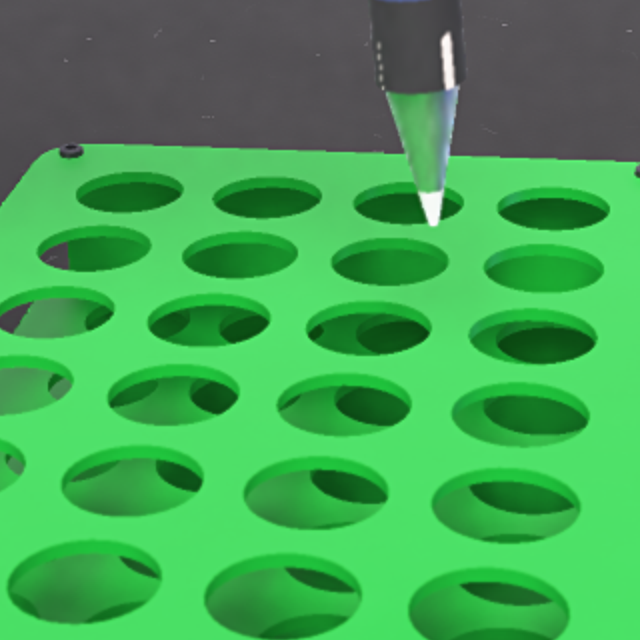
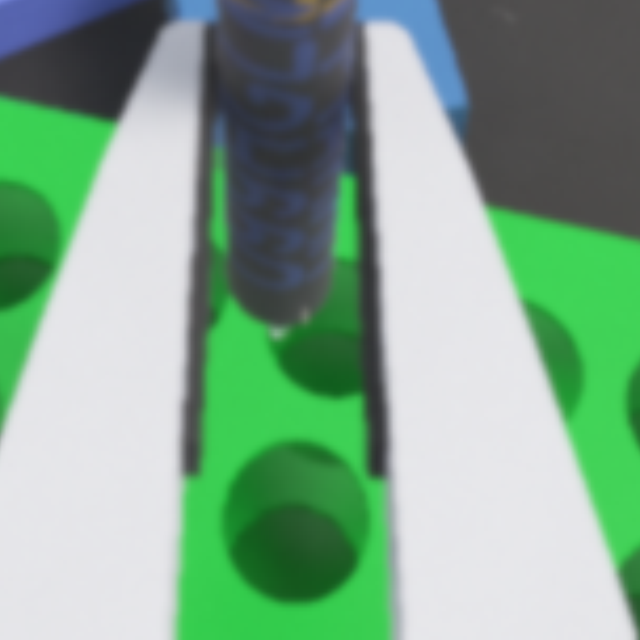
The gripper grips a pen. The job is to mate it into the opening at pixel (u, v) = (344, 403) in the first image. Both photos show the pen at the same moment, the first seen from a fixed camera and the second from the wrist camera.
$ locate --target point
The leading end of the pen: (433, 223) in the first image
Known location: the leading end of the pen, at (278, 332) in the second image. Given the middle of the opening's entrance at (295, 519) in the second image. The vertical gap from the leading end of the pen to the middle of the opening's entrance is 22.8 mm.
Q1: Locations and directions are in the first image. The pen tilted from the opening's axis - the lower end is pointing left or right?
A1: right
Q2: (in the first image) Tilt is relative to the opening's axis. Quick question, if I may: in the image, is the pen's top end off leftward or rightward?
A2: It is off 4° leftward.
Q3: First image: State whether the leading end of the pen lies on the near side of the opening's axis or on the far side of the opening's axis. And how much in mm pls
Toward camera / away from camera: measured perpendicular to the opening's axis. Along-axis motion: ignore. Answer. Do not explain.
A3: far side, 3 mm
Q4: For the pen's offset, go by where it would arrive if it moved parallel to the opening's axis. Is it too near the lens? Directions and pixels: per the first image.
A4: No
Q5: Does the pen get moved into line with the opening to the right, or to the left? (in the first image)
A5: left
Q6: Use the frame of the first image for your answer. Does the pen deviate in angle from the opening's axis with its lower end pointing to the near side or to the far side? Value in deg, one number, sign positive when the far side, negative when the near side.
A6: 0
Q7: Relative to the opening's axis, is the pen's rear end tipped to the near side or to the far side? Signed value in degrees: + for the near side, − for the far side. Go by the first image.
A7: 0
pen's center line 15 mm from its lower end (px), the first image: (423, 108)
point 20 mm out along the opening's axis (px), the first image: (340, 257)
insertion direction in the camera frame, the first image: [0.04, 0.92, 0.38]
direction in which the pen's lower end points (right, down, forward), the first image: [0.11, 0.92, 0.38]
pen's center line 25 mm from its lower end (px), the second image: (280, 249)
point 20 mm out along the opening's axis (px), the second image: (298, 456)
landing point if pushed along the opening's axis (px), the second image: (276, 410)
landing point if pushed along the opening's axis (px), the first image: (434, 391)
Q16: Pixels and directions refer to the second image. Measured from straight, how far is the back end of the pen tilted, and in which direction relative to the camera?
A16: 4°, toward the camera
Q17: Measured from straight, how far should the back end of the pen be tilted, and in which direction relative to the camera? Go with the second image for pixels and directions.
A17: 4°, away from the camera
